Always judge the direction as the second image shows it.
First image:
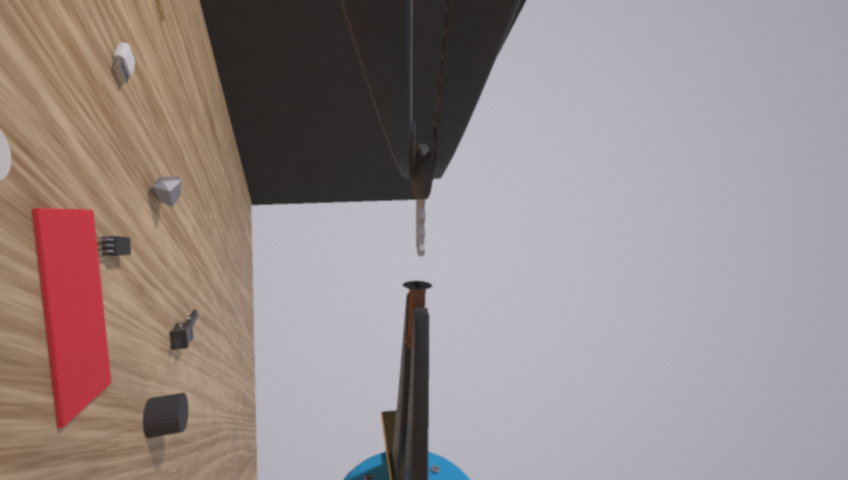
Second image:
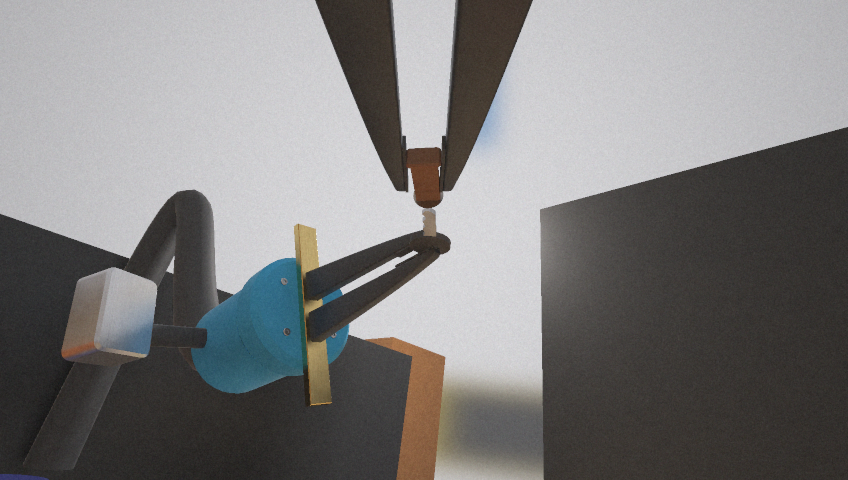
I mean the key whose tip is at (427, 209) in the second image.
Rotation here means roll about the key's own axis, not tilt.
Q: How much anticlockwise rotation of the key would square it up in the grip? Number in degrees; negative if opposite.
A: 16

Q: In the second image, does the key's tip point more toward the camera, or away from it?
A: Toward
